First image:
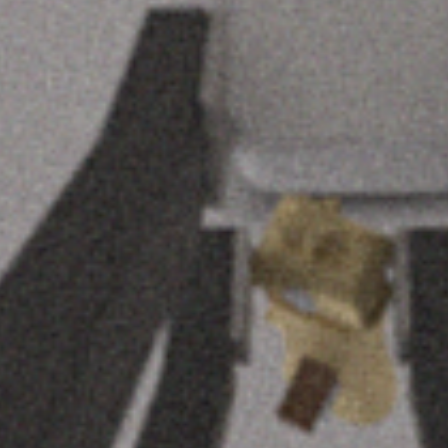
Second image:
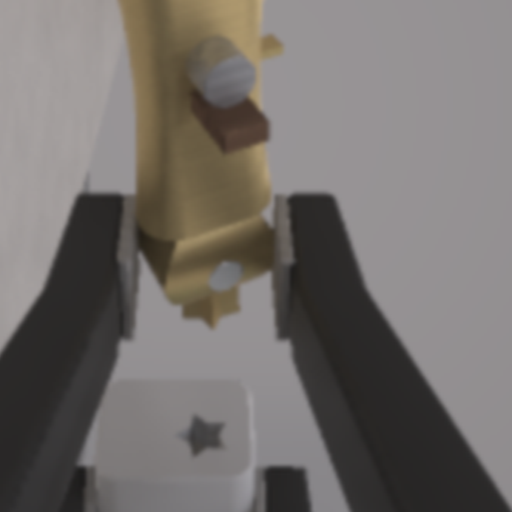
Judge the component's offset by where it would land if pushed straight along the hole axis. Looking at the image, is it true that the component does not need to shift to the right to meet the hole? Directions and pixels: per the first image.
No
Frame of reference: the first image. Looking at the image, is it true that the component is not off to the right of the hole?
Yes
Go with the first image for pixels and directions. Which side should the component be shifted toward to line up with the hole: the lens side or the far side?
the far side
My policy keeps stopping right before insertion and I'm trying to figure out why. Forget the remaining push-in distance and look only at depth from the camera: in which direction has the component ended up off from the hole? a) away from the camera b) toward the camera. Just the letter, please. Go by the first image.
b
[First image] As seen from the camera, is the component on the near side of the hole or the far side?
near
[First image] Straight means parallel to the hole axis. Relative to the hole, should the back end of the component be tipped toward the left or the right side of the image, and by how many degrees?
Toward the left side, 2 degrees
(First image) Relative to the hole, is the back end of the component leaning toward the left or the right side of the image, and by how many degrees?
Toward the right side, 2 degrees
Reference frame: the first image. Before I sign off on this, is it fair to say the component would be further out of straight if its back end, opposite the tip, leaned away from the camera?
No
